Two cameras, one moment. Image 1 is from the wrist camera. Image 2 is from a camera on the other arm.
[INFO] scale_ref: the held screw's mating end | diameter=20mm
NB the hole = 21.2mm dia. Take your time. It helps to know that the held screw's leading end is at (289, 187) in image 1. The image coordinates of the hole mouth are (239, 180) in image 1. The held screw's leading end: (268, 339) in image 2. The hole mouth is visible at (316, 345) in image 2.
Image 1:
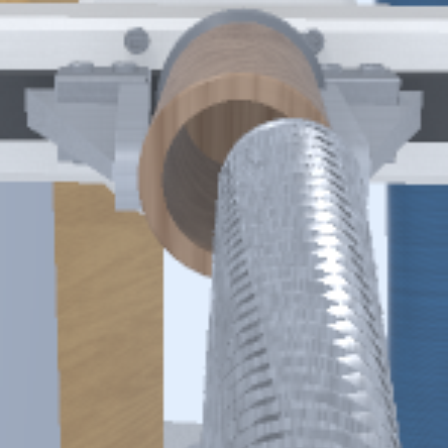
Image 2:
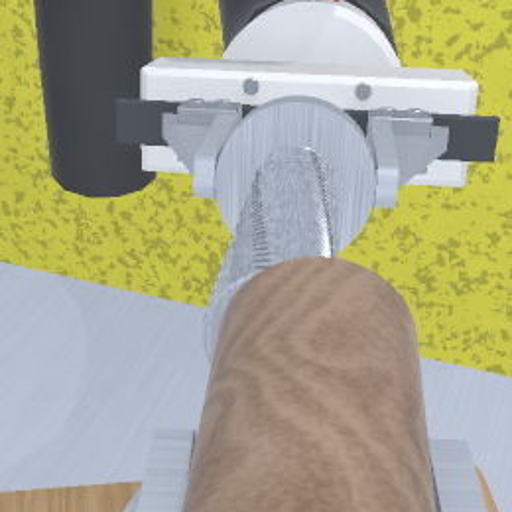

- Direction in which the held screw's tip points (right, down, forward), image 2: [-0.09, 0.44, -0.89]
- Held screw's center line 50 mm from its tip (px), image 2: (284, 247)
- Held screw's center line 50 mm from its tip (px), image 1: (296, 355)
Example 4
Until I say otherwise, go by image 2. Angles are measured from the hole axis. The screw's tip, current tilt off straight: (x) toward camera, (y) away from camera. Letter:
x
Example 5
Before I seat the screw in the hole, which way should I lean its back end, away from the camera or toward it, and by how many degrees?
Toward the camera, by 10.5 degrees.
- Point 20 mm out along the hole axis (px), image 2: (320, 280)
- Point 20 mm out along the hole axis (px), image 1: (238, 210)
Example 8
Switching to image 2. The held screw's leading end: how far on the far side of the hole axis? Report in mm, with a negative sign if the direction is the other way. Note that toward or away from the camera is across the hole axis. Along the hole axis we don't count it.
+0.6
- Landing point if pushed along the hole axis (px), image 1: (289, 184)
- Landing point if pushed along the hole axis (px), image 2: (267, 345)
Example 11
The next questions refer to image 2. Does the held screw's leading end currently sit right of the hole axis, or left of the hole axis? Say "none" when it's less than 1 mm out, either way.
Left
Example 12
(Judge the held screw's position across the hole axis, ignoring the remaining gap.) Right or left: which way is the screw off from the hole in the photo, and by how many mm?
Left, 6.9 mm
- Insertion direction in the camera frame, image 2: [-0.09, 0.60, -0.79]
